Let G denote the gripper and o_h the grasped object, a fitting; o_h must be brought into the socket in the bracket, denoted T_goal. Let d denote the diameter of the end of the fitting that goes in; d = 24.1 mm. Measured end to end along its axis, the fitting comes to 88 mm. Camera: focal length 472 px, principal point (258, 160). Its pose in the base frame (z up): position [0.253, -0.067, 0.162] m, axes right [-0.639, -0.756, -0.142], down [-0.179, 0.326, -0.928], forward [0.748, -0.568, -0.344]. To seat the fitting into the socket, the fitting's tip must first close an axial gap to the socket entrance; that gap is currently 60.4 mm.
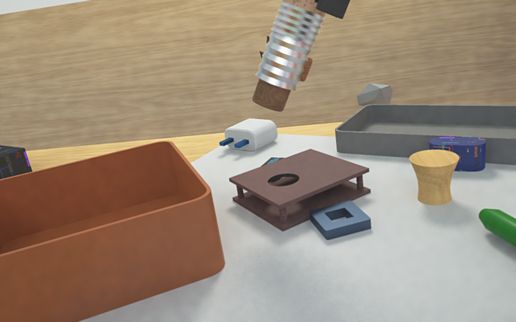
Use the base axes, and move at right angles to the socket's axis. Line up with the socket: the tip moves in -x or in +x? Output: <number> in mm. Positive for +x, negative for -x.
0

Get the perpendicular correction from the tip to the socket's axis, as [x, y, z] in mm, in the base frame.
[-0.4, -5.4, 0.0]

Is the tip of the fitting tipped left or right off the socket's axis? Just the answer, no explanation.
Left

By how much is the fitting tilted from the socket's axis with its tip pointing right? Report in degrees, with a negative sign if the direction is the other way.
-28

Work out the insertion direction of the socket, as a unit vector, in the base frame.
[0.00, 0.00, -1.00]

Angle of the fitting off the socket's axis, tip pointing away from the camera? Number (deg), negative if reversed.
-2

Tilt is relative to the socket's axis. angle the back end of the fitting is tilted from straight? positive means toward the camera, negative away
-2°

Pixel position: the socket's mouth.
(283, 179)

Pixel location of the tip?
(267, 105)

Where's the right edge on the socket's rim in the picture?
(299, 177)

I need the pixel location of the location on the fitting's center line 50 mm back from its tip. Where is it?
(292, 38)

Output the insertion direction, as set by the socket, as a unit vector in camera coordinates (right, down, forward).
[0.14, 0.93, 0.34]

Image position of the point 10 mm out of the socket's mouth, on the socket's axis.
(281, 167)

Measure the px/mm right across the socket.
1.3

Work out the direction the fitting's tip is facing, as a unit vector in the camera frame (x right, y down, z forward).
[-0.34, 0.90, 0.29]

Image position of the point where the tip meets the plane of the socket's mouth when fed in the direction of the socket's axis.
(278, 182)
